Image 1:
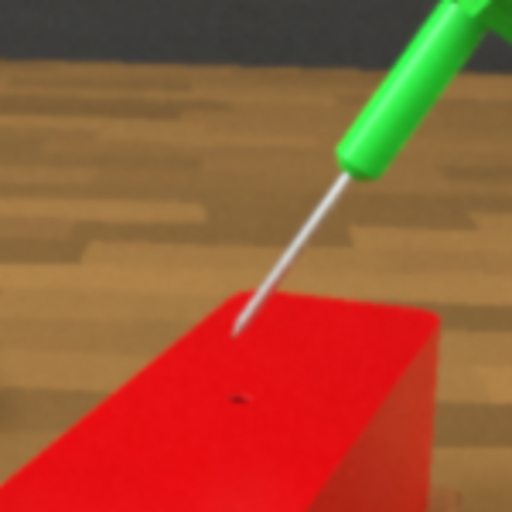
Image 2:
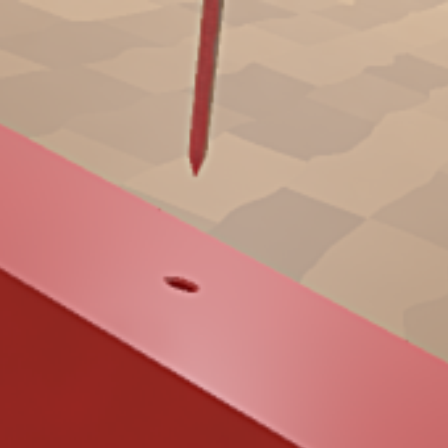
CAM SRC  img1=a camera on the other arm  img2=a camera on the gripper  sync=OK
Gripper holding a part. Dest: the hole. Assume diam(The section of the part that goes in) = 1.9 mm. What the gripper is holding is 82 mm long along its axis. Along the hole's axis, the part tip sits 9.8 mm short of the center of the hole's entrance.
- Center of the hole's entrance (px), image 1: (240, 398)
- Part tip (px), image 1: (232, 338)
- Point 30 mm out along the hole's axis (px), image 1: (247, 194)
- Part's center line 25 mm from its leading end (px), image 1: (336, 194)
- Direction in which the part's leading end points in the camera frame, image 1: [-0.56, 0.80, 0.23]
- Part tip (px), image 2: (195, 176)
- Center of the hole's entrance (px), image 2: (181, 284)
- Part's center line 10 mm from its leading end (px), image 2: (204, 91)
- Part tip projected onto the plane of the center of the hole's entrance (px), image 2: (166, 273)
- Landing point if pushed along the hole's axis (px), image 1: (230, 403)
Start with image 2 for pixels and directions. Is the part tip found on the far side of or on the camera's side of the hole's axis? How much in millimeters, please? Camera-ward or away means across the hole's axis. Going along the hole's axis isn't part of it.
2.0 mm to the far side
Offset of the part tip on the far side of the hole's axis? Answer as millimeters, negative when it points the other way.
+2.0
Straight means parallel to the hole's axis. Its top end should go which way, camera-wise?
Away from the camera.
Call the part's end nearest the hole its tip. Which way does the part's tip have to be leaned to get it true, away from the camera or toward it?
Toward
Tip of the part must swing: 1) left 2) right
1
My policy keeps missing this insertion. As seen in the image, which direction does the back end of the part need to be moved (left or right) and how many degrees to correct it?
Right, 8.1 degrees
